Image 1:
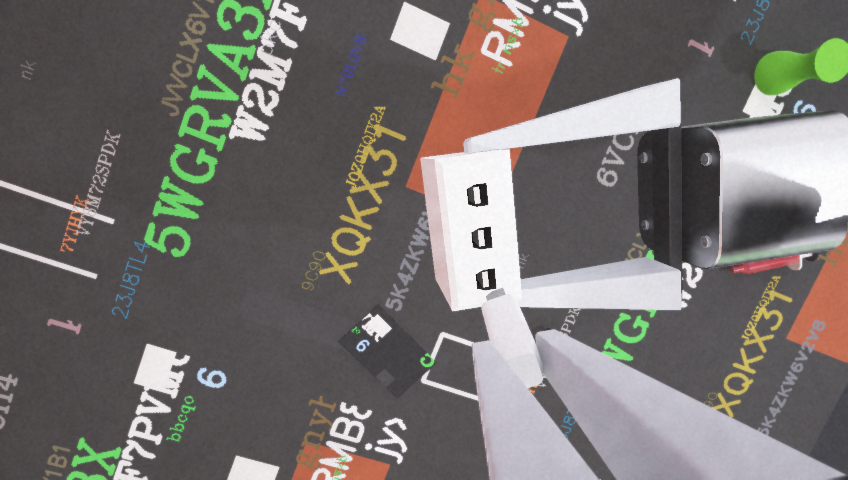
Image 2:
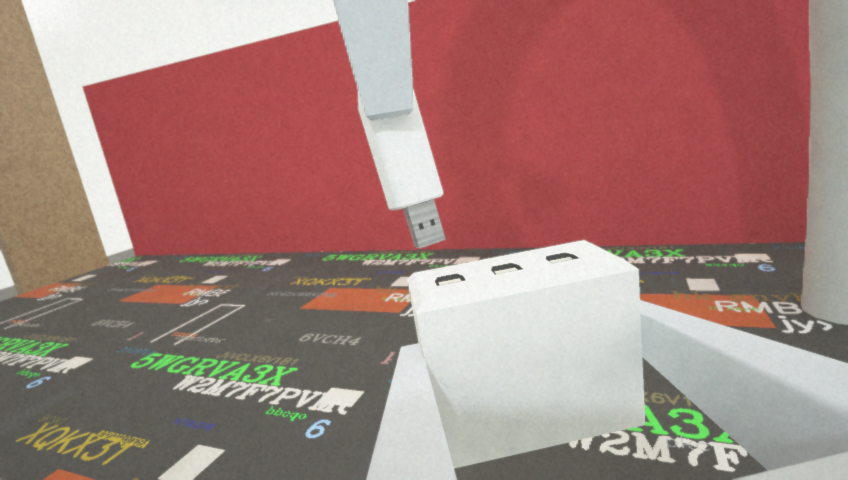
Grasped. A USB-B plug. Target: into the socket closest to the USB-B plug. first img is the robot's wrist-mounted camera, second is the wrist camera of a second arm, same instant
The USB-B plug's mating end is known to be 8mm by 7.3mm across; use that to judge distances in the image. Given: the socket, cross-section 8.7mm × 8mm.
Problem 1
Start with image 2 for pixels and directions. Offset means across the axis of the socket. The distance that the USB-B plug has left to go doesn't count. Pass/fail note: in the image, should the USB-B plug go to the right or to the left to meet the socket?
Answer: To the right
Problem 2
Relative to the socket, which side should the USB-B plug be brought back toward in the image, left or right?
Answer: Right
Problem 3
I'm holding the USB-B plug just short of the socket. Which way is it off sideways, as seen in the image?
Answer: Left.
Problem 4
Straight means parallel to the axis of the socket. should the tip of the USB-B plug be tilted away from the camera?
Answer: yes
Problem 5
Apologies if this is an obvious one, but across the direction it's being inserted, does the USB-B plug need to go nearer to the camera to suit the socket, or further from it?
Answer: further
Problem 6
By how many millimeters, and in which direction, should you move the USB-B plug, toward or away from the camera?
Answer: 1 mm away from the camera
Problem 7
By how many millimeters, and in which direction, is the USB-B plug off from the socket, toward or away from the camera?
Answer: 1 mm toward the camera
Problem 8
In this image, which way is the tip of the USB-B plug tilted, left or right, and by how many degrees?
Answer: Right, 7 degrees
